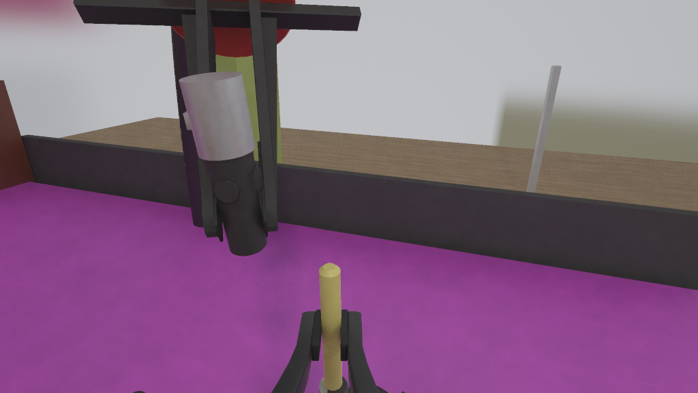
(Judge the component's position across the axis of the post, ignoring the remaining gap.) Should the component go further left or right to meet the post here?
right

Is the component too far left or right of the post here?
left

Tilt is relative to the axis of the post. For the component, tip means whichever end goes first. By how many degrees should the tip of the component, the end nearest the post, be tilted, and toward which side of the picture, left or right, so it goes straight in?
3° to the left

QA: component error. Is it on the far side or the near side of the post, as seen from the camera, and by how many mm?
Far side, 16 mm

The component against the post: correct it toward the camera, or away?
toward the camera

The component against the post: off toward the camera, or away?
away
